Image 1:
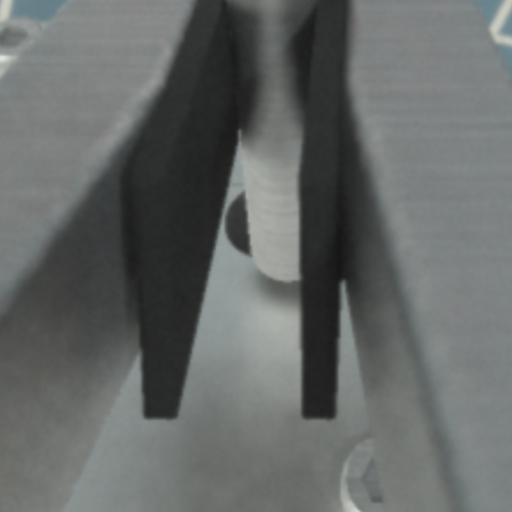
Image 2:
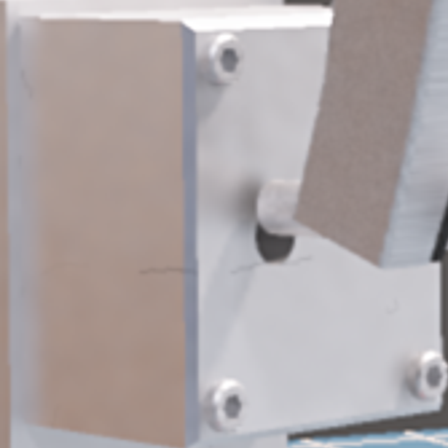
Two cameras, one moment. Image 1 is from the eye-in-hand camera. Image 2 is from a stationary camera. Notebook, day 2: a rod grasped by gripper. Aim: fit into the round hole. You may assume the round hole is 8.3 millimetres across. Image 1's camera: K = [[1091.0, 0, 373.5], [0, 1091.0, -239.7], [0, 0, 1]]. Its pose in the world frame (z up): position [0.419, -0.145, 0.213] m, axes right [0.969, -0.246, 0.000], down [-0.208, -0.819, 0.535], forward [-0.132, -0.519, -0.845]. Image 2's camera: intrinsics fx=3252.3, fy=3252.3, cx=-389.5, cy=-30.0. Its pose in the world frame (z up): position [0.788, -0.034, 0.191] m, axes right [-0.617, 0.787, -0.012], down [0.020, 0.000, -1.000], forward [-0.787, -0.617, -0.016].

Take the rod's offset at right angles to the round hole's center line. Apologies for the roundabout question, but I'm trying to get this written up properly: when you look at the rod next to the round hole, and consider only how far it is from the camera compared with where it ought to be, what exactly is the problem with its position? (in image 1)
It's too close to the camera

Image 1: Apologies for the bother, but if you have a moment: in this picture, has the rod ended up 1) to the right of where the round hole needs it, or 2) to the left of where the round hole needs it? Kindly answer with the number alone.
1

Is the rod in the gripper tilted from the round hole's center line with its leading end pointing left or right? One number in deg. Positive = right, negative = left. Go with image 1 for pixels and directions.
0

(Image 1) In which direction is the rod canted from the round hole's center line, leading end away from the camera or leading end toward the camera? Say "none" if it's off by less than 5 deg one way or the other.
none
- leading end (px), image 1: (290, 244)
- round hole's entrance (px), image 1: (266, 219)
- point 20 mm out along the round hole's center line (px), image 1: (254, 78)
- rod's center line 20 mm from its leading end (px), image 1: (280, 99)
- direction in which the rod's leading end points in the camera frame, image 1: [0.00, 0.84, 0.54]
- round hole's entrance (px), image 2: (275, 235)
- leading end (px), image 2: (274, 206)
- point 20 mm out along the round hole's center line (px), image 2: (393, 245)
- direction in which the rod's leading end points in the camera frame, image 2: [-0.61, 0.00, 0.79]
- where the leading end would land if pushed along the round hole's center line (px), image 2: (262, 205)
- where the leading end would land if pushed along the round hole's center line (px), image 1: (291, 259)
